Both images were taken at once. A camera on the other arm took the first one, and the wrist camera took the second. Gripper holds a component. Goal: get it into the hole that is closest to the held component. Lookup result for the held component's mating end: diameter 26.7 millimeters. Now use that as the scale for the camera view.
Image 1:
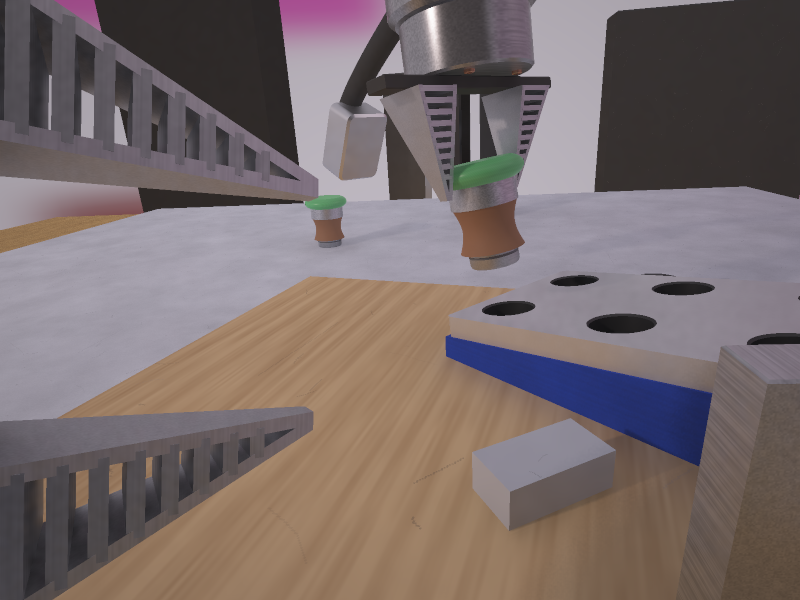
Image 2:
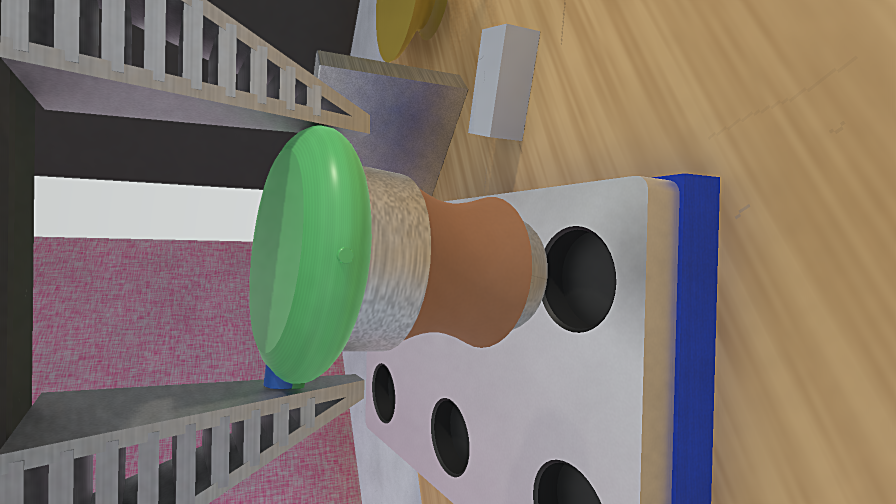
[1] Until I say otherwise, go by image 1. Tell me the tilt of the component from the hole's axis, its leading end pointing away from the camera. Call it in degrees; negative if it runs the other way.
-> 3
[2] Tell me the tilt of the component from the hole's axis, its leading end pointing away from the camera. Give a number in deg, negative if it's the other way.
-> 3
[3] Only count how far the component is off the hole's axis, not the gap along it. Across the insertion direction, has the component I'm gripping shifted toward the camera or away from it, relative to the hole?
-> It has shifted away from the camera.
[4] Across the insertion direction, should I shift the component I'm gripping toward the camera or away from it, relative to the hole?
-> I should shift it toward the camera.
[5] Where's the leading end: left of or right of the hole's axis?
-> Left
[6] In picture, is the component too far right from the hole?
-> No
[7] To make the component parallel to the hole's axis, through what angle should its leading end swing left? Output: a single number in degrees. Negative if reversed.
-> 5
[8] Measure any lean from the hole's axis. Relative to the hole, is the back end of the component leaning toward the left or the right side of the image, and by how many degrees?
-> Toward the left side, 5 degrees
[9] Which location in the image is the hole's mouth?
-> (508, 307)
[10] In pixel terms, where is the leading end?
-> (495, 263)
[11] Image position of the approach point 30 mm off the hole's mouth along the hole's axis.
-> (503, 254)
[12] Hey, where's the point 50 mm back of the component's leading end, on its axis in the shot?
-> (478, 170)
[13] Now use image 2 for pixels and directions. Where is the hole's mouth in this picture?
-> (573, 279)
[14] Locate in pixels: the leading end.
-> (509, 274)
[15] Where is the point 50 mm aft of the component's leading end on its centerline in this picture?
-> (299, 252)
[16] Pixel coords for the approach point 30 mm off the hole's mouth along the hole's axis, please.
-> (483, 280)
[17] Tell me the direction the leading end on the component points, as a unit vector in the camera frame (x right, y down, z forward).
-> [0.84, 0.10, 0.54]
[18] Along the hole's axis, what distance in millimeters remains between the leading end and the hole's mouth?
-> 25.4 mm
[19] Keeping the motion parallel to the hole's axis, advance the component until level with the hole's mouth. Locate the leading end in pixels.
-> (586, 273)
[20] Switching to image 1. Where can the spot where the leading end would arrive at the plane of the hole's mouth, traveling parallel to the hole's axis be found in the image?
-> (499, 307)
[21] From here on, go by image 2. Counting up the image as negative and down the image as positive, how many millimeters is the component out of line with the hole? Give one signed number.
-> -1.5 mm
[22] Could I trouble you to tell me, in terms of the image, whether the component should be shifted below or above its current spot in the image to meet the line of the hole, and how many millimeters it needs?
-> Below, 1.5 mm
